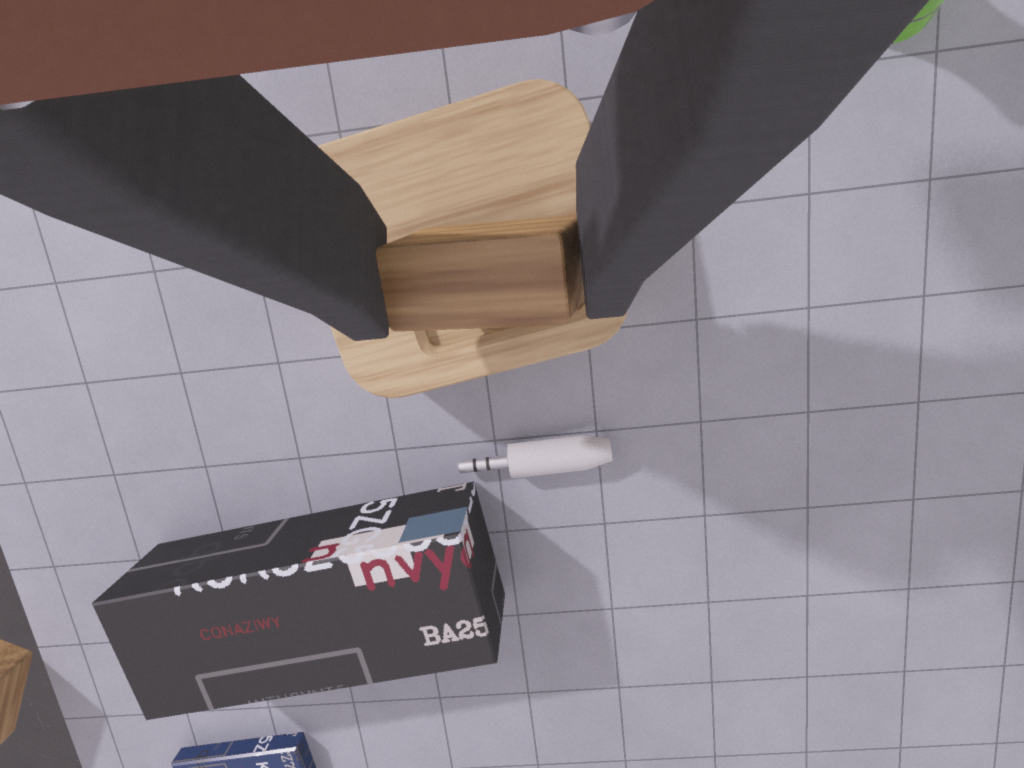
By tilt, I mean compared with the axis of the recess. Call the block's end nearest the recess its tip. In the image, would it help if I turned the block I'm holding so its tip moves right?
No

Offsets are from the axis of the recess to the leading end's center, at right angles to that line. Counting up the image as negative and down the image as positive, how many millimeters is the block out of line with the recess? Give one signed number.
-7.4 mm

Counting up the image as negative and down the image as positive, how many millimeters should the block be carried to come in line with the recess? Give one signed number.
+7.4 mm

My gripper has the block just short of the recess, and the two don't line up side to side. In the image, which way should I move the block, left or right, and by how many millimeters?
Left, 2.3 mm

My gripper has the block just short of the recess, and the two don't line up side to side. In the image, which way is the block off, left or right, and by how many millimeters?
Right, 2.3 mm

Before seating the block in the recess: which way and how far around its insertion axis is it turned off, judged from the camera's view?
clockwise 9.8°

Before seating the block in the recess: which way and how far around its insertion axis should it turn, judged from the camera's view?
counterclockwise 9.8°

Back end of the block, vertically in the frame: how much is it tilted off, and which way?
6.0°, down

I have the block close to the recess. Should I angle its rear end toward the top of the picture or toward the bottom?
Top

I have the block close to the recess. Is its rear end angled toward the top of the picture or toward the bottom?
Bottom
